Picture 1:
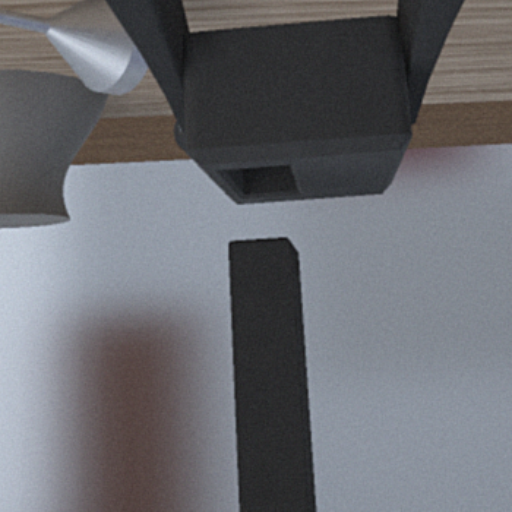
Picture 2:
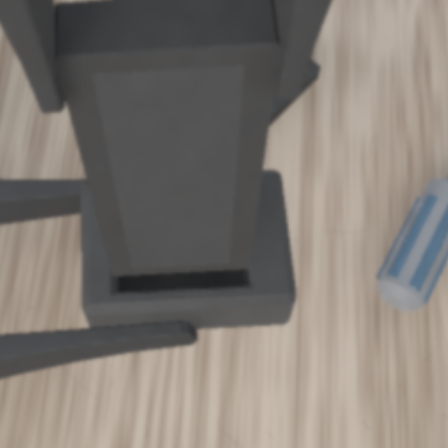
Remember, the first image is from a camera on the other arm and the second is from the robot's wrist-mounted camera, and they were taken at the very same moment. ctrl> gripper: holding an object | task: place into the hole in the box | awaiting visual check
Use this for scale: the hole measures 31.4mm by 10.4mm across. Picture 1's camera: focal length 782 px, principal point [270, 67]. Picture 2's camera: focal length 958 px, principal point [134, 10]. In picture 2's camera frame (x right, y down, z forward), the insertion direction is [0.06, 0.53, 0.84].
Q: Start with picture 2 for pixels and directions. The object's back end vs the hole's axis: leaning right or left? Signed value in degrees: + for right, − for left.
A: 0
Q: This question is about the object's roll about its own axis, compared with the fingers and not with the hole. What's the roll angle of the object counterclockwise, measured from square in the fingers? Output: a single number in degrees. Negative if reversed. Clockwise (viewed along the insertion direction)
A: 0
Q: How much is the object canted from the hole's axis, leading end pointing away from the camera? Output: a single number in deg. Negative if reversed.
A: 0
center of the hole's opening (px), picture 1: [264, 183]
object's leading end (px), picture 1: [267, 246]
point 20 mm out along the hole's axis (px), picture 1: [271, 306]
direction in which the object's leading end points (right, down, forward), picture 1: [-0.06, -0.95, 0.30]
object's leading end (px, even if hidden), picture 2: [179, 252]
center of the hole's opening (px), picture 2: [180, 266]
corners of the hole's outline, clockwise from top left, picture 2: [112, 248], [245, 240], [250, 284], [113, 292]
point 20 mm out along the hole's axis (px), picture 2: [178, 237]
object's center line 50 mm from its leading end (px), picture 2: [173, 163]
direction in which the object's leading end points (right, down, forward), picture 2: [0.06, 0.53, 0.85]
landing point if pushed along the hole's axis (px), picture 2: [180, 266]
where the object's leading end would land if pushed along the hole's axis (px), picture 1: [263, 183]
